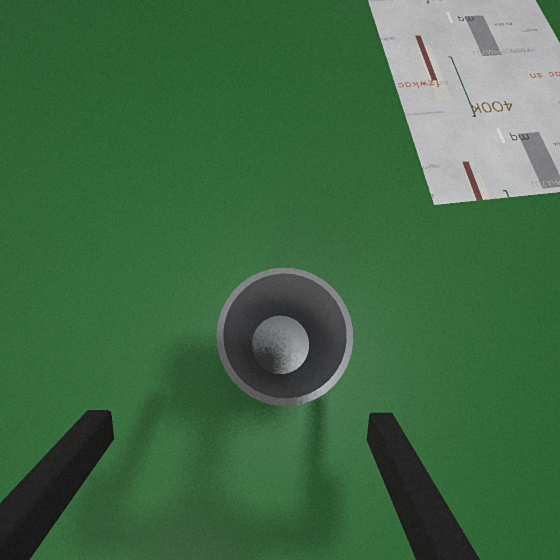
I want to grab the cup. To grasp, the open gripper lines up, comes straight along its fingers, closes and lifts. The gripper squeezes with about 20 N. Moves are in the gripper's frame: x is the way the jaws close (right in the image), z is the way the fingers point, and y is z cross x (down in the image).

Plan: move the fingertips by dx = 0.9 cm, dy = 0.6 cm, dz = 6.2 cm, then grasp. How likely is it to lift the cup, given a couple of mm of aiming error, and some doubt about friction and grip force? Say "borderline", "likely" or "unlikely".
borderline
